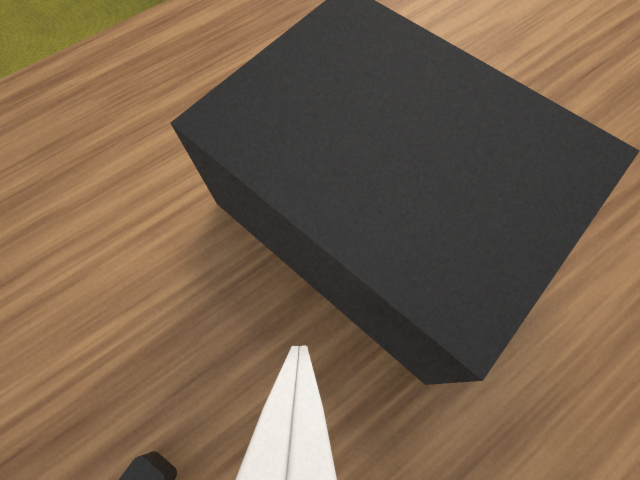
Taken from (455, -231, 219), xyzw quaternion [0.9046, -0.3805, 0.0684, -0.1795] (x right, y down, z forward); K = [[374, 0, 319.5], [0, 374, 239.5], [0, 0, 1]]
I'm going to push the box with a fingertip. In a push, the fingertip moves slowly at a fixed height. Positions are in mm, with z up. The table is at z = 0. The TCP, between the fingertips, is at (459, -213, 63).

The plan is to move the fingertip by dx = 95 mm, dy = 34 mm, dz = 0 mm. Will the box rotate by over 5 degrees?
No

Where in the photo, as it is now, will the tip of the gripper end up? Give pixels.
(389, 158)

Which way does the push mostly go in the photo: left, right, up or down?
up

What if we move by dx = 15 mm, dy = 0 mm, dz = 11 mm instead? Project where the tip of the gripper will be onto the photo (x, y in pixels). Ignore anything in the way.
(324, 319)

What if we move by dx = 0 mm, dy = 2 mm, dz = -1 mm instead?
(295, 346)

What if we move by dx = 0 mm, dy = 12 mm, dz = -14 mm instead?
(283, 334)
